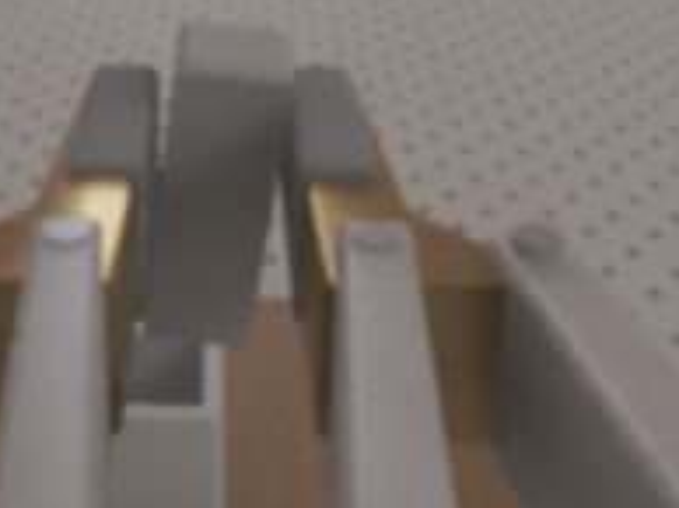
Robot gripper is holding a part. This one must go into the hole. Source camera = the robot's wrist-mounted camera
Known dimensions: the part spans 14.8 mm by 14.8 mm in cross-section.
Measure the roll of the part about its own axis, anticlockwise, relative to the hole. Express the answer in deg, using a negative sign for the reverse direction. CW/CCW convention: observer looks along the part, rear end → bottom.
0
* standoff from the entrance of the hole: 13.8 mm
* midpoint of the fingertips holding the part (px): (220, 133)
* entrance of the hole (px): (152, 366)

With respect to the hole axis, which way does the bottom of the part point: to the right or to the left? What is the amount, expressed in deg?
left, 7 degrees
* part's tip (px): (195, 313)

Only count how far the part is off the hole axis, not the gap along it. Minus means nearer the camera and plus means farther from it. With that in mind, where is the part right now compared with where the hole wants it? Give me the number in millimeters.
-5.2 mm

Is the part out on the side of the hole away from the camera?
No
